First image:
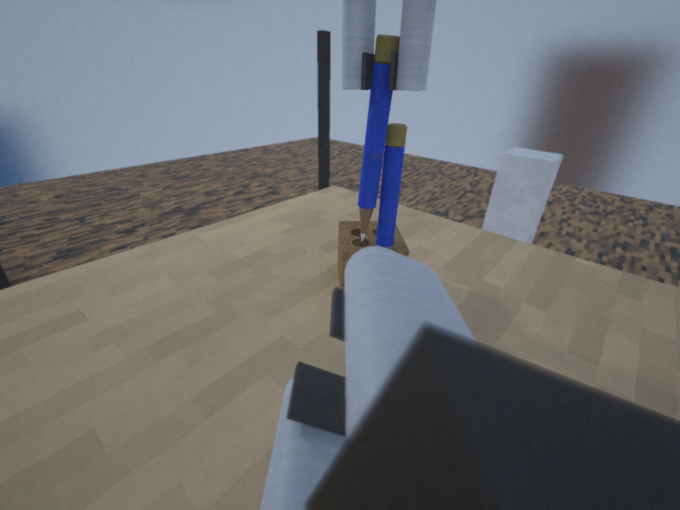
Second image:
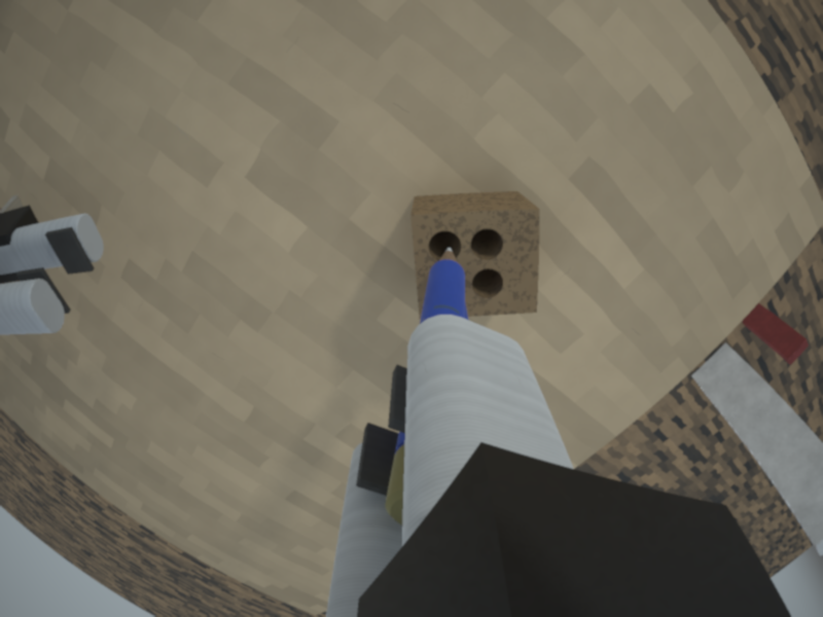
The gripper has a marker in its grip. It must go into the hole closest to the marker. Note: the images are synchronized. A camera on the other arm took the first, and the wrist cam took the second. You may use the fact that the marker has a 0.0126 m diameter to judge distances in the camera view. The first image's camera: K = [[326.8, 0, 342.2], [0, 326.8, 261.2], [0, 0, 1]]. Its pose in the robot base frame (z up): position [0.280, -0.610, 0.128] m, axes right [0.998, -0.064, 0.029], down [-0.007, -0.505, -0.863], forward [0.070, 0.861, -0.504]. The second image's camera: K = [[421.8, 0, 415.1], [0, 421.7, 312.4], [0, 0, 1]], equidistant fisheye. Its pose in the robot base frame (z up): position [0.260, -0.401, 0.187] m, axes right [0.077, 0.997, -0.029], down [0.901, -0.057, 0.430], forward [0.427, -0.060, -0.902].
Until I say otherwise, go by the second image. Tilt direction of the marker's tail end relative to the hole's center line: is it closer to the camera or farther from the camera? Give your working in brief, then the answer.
Leading end at (449, 249)
50 mm back along its center line: (444, 304)
If it were straight, that would be at (456, 297)
The difference has a component of 5.6 px farther from the camera
At about 3.02 px/mm, that's 5.6 / 3.02 = 1.9 mm
Its tail end leans asin(1.9 / 50) = 2° that way, so its leading end points closer to the camera
=> Farther
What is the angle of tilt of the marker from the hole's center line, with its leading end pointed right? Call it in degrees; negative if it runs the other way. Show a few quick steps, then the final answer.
Leading end at (449, 249)
50 mm back along its center line: (444, 304)
If it were straight, that would be at (456, 297)
The difference has a component of 13.2 px left
At about 3.3 px/mm, that's 13.2 / 3.3 = 4.0 mm
Its tail end leans asin(4.0 / 50) = 5° that way, so its leading end points right
=> 5
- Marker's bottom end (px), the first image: (362, 240)
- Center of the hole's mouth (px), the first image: (361, 242)
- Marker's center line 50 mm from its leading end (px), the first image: (370, 174)
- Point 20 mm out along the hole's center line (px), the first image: (362, 217)
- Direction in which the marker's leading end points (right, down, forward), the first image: [-0.08, 0.82, 0.56]
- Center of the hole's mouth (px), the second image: (444, 246)
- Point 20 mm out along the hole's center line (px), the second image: (446, 262)
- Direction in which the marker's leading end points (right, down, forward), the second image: [0.10, -0.47, 0.88]
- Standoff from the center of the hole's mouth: 0.6 mm
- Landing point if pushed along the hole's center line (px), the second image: (449, 248)
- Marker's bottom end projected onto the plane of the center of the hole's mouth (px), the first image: (362, 241)
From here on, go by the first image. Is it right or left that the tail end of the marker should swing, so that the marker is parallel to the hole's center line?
Left
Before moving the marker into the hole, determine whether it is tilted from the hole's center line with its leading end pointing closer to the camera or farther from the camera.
Farther
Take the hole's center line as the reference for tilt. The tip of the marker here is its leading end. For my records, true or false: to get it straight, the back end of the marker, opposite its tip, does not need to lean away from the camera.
False
